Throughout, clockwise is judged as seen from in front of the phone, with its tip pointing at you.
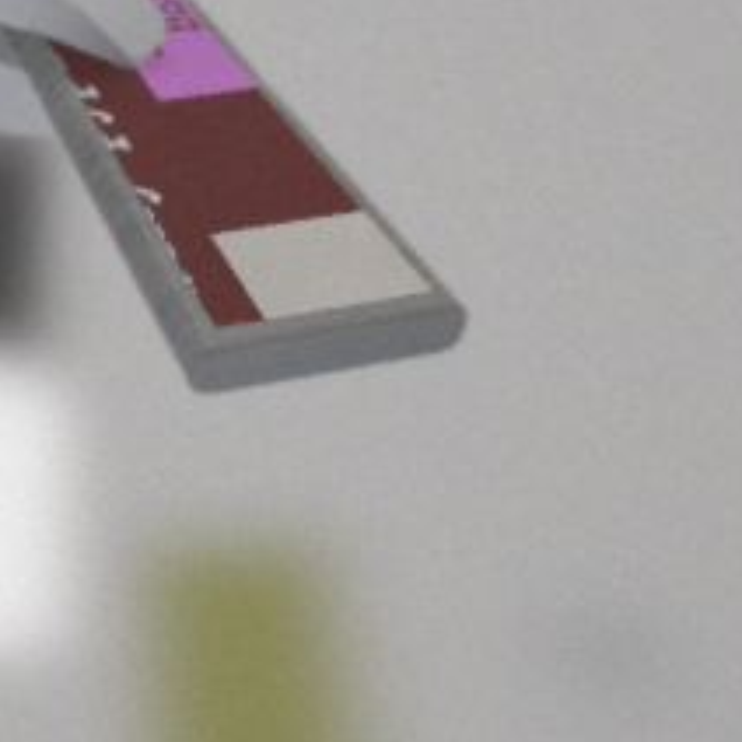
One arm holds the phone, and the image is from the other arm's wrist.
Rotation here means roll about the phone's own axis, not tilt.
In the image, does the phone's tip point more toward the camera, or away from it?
Toward

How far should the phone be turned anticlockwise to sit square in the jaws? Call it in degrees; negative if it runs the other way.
16
